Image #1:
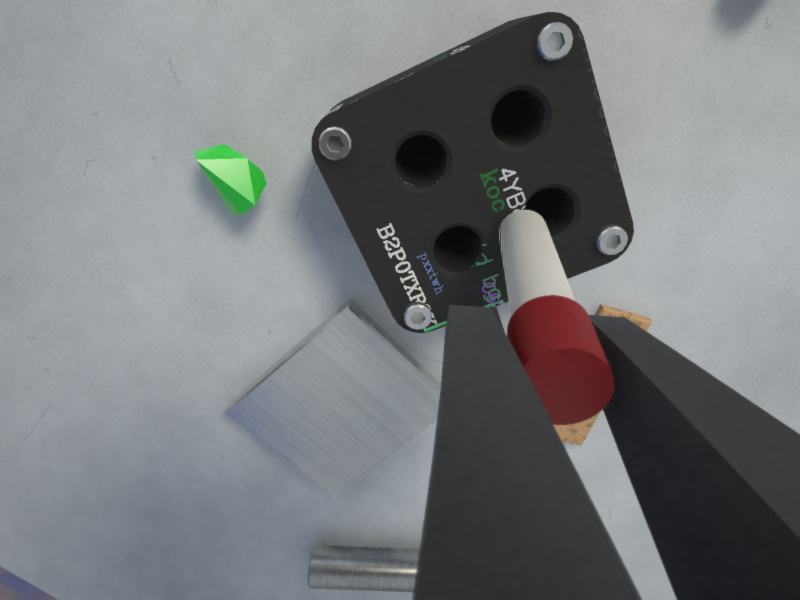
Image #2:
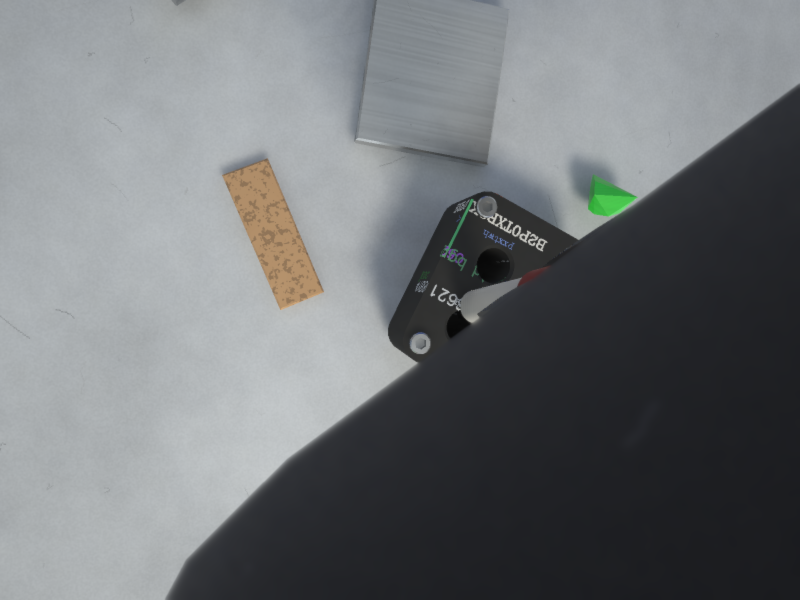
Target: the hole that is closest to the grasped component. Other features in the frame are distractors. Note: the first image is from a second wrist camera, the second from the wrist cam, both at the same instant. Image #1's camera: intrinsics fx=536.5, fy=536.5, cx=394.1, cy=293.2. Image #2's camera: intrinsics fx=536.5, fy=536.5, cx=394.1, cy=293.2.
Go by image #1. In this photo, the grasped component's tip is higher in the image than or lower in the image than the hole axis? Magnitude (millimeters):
lower, 3.2 mm
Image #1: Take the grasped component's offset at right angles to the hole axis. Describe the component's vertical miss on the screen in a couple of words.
Too far down
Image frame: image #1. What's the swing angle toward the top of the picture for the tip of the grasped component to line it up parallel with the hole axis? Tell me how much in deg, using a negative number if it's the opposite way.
-3.7
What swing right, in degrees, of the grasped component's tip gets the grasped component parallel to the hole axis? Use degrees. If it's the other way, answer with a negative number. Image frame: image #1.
-6.4
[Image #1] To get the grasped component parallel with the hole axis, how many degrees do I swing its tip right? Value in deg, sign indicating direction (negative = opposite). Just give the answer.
-6.4
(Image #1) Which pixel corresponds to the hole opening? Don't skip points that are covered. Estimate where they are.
(550, 213)
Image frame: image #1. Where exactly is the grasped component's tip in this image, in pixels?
(522, 230)
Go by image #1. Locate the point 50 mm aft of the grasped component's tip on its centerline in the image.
(559, 373)
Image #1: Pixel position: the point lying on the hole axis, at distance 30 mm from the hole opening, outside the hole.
(599, 266)
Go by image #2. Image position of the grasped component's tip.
(475, 306)
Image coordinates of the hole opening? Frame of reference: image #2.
(464, 327)
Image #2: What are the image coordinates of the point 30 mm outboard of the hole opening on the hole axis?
(502, 339)
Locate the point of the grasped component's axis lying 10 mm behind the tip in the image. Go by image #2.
(488, 304)
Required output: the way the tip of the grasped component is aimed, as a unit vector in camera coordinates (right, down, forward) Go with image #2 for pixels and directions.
[-0.23, 0.09, 0.97]
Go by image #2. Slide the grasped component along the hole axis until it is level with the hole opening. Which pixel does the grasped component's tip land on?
(473, 306)
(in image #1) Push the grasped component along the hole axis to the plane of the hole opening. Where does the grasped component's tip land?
(520, 228)
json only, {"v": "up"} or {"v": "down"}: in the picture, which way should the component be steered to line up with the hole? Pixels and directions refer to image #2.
{"v": "down"}
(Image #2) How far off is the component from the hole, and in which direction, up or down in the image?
6.8 mm up
